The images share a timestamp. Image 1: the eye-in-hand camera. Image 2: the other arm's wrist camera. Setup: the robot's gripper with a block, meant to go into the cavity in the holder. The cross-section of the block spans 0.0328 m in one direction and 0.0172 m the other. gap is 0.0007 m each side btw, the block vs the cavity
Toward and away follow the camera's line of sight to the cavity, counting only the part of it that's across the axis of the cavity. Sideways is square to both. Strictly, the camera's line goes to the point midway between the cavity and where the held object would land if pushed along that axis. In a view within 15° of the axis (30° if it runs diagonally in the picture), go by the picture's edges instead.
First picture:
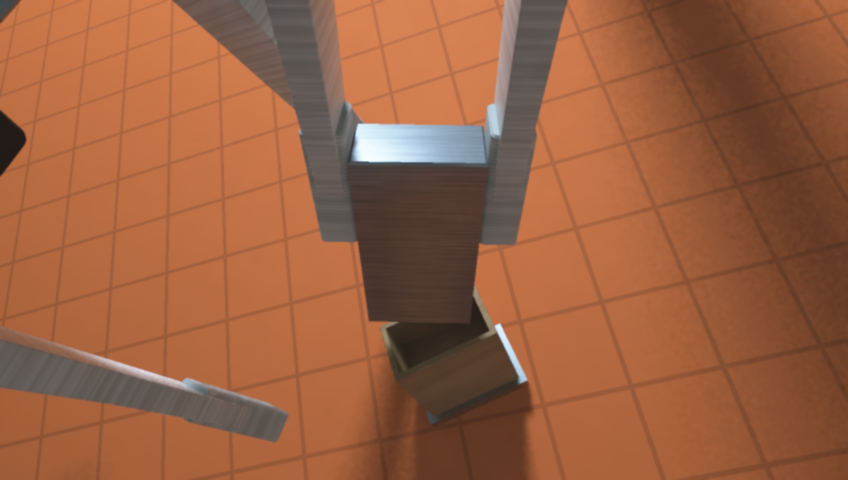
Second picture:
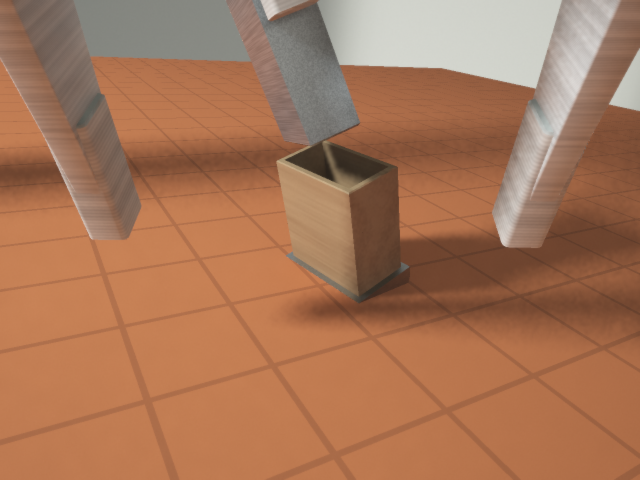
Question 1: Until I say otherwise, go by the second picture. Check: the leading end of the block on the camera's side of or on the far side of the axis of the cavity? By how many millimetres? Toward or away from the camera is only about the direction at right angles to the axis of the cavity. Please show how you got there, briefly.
The second picture: tip at [319, 134], cavity at [334, 163]
The first picture: tip at [420, 302], cavity at [435, 329]
Let g be the gap along the axis, d the offset away from the second picture's camera, and s the offset to the right in the second picture
s ≈ -3.8 mm
In the second picture it looks 9.9 mm out along the axis: 0.89 g + 0.45 d + 0.01 s = 9.9
In the first picture it looks 10.4 mm out along the axis: 0.5 g - 0.68 d - 0.53 s = 10.4
Solving: g = 12.7 mm, d = -3.0 mm
Answer: 3.0 mm to the camera's side

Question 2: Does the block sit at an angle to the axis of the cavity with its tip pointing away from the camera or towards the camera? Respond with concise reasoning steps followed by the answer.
If it were straight, the block would be seen about 67° from end-on
It's seen about 82° from end-on
Its rear end leans 82 - 67 = 15° away from the camera, so its tip points towards the camera
Answer: towards

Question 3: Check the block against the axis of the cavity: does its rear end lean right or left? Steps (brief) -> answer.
Tip at [319, 134]
30 mm back along its center line: [284, 43]
If it were straight, that would be at [308, 40]
The difference has a component of 24.8 px left
At about 3.29 px/mm, that's 24.8 / 3.29 = 7.5 mm
Its rear end leans asin(7.5 / 30) = 14° that way, so its tip points right
Answer: left

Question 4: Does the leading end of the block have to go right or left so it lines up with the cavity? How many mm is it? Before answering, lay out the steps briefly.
Tip at [319, 134], cavity at [334, 163]
Gap along the axis ≈ 12.6 mm
Pushed straight in, it lands at [324, 168]
Its miss has a component of 10.9 px left
Scale that way ≈ 2.88 px/mm
Offset = 10.9 / 2.88 = 3.8 mm
Answer: 3.8 mm right

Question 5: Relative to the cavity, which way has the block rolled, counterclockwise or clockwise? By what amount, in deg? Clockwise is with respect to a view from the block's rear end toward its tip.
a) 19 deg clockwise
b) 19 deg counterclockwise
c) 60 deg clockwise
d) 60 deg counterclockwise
a
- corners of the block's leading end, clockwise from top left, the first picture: [375, 283], [465, 285], [467, 322], [371, 320]
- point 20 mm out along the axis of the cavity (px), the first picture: [416, 303]
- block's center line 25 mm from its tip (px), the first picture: [419, 251]
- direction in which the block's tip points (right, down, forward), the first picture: [0.00, 0.70, 0.71]
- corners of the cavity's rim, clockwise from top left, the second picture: [284, 159], [322, 141], [388, 166], [349, 188]
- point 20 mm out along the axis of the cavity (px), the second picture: [328, 108]
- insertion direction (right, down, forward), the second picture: [0.12, 0.81, 0.57]
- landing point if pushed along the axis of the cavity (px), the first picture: [431, 318]

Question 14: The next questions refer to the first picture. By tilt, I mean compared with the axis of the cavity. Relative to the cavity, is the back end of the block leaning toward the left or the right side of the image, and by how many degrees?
Toward the right side, 20 degrees

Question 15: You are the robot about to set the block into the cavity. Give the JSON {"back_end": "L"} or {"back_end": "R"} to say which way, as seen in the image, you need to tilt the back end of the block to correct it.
{"back_end": "L"}

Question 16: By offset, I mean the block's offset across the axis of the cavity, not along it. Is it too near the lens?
No

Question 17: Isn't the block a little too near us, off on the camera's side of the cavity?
No
